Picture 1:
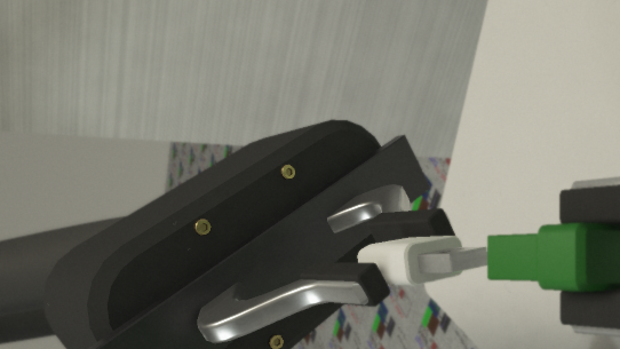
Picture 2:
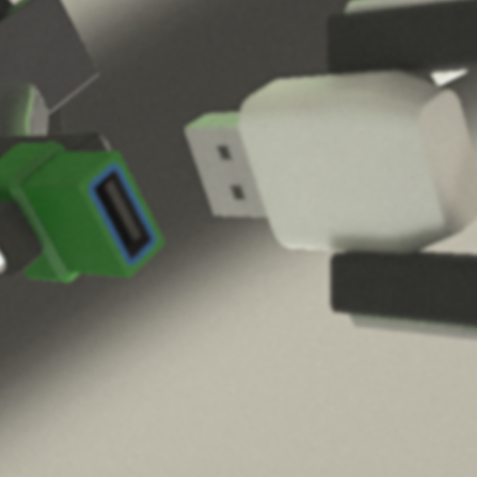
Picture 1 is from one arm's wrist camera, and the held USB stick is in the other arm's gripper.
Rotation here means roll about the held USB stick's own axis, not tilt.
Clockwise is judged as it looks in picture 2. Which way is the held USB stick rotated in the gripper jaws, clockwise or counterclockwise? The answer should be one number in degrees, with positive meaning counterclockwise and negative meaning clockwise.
+25

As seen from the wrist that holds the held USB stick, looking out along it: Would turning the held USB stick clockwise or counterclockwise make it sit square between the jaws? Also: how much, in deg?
Clockwise, 25°

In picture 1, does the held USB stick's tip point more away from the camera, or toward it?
Toward

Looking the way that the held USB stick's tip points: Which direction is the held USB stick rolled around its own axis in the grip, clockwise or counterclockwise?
Counterclockwise
